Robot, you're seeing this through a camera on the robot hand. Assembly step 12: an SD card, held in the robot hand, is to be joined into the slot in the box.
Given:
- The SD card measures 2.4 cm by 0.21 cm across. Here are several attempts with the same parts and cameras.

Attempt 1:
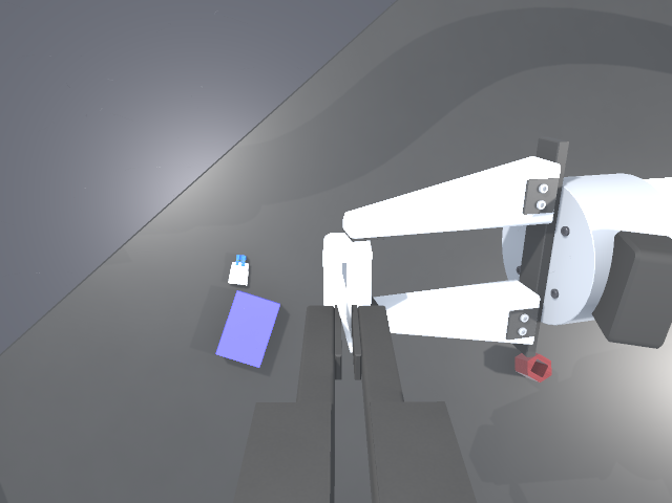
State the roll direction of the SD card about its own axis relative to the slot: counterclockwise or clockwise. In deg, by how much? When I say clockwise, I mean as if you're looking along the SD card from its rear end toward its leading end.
14 degrees counterclockwise

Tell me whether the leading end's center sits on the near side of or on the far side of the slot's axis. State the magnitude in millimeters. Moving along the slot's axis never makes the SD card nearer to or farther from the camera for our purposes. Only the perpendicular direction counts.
4 mm to the near side

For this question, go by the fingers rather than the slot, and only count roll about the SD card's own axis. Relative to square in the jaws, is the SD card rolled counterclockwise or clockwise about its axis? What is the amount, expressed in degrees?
14 degrees counterclockwise
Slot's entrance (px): x=344, y=287

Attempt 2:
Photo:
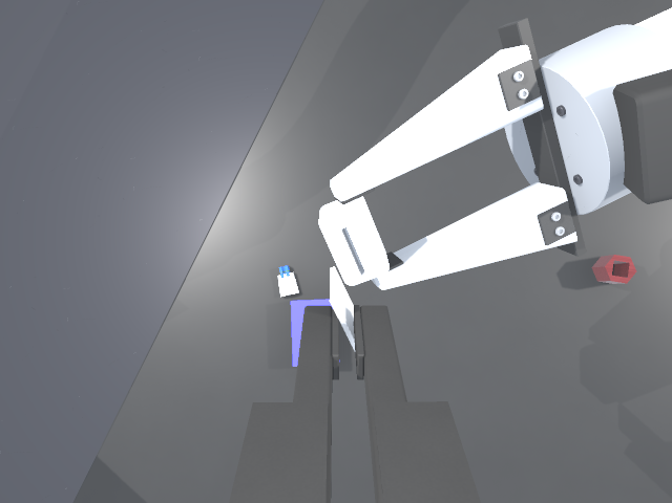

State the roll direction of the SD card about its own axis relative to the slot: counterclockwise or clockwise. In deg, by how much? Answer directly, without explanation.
1 degree counterclockwise

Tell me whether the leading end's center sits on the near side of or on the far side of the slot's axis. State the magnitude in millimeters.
13 mm to the far side

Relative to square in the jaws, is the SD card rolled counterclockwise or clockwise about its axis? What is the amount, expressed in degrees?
24 degrees counterclockwise
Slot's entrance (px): x=353, y=251

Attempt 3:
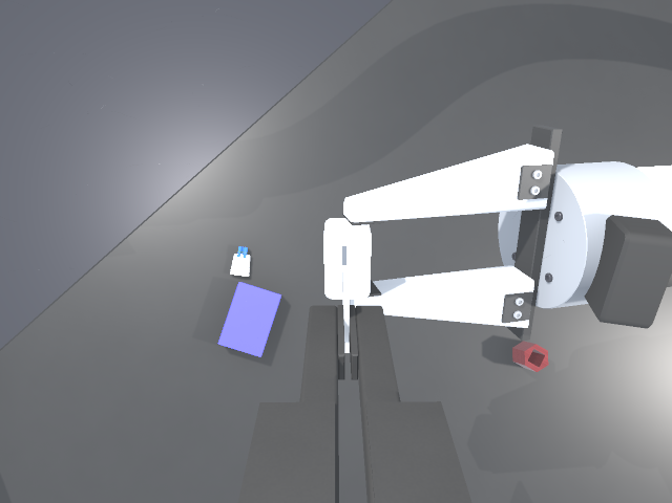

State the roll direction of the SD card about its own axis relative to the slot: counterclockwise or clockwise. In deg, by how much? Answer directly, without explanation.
0 degrees

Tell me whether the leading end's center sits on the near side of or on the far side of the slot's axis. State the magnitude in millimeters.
0 mm

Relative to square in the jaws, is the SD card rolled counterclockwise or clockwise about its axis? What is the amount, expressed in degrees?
0 degrees
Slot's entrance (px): x=344, y=269

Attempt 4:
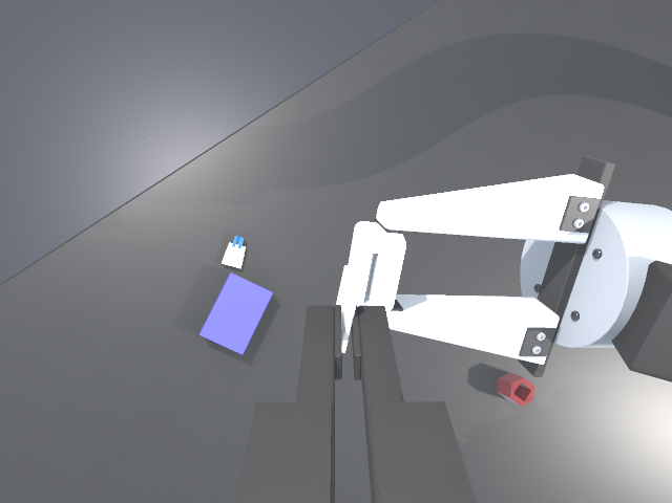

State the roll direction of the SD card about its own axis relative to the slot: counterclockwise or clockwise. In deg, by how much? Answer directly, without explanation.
2 degrees clockwise

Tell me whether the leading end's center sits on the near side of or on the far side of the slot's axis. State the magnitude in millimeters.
2 mm to the far side

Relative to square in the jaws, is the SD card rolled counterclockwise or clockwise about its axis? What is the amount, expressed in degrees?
11 degrees clockwise
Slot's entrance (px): x=370, y=278
